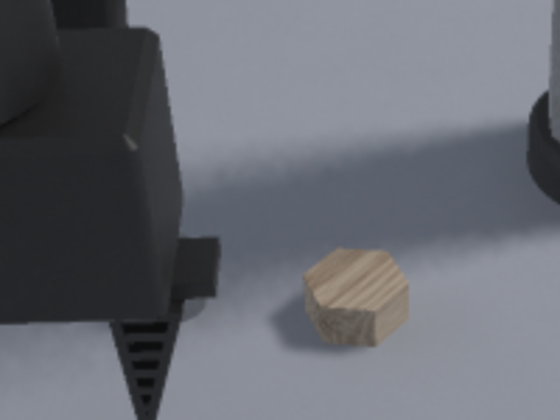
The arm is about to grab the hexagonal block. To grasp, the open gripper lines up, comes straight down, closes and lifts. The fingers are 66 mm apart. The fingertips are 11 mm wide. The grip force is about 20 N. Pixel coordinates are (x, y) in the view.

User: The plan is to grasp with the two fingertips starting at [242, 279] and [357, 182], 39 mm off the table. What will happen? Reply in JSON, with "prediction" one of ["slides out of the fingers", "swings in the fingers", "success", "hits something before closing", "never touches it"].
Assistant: {"prediction": "never touches it"}
